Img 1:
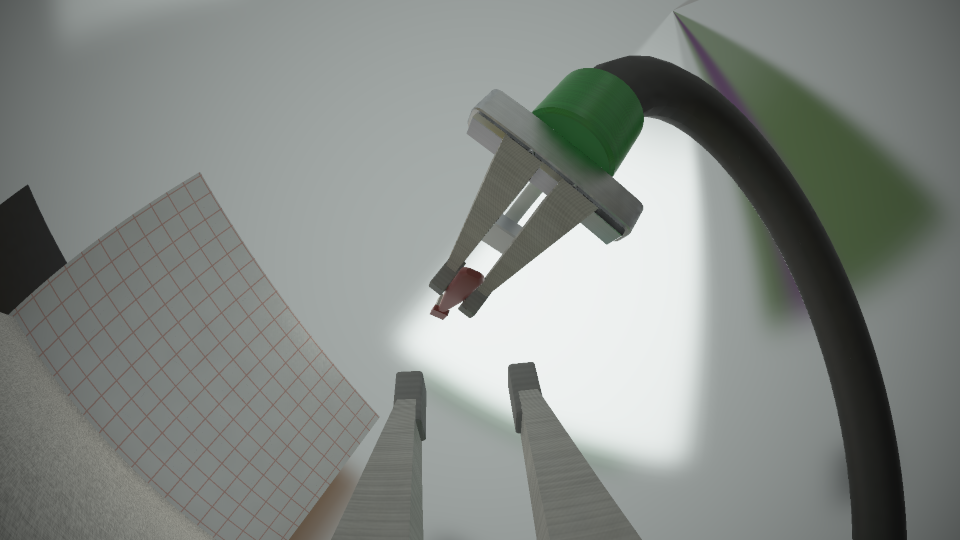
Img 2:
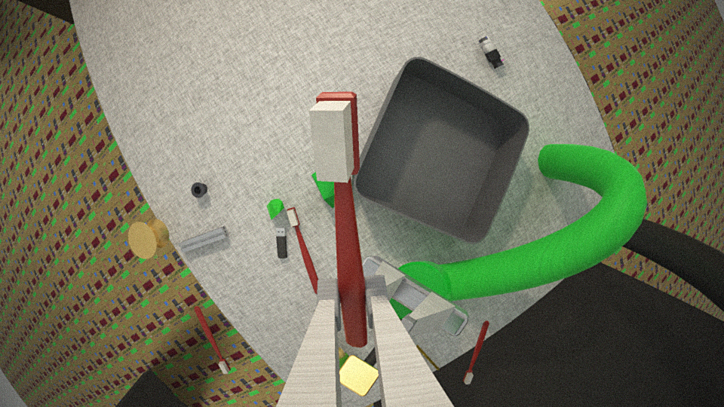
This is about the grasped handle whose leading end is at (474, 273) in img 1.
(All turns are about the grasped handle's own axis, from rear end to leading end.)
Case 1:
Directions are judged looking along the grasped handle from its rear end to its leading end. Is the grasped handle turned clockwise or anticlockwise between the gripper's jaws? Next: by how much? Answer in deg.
15° clockwise

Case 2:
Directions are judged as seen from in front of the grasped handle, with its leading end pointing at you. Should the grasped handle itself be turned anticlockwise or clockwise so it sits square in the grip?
clockwise

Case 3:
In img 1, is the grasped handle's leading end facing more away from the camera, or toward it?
toward
